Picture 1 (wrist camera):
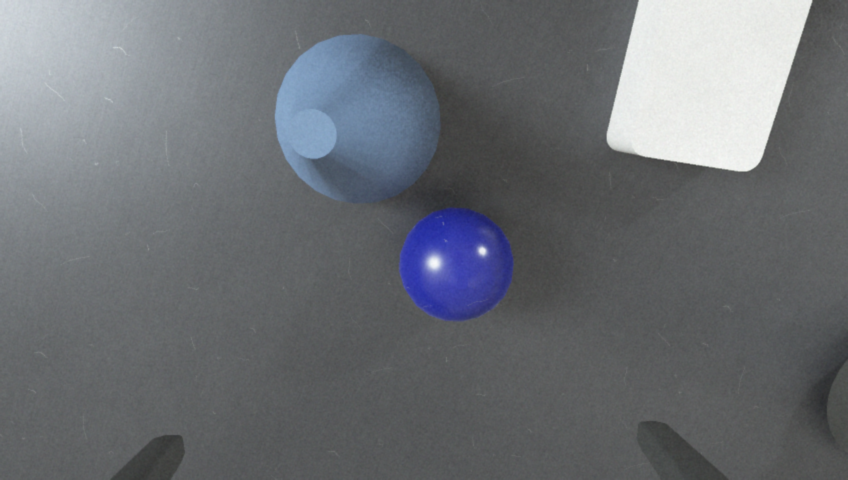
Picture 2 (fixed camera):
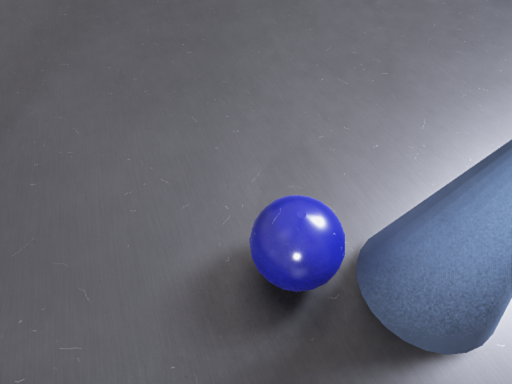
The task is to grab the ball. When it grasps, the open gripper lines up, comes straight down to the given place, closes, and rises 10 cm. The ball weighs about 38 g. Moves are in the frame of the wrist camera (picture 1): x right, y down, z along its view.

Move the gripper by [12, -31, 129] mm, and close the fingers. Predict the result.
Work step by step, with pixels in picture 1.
Open fingertips: [349, 257] and [540, 253]
Their height above the table: 16 mm
Way in: clear.
The fingers overlap it by 34 mm from their tips.
Width at the pads: 49 mm
Once gripped, the pads press on it head-on.
Weight: about 38 g
Center of mass: [456, 264], 2 mm horizontally from the middle of where it's gripped
The pads can hold that.
Answer: It's held firmly, and lifts cleanly.

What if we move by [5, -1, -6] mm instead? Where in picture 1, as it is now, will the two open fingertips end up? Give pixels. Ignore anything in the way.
[194, 457] and [679, 442]

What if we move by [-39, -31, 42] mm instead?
[119, 268] and [434, 261]

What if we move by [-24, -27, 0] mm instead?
[57, 302] and [513, 292]

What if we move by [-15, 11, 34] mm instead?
[190, 430] and [524, 421]

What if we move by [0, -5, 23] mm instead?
[231, 383] and [595, 373]

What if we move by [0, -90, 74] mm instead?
[290, 91] and [543, 88]
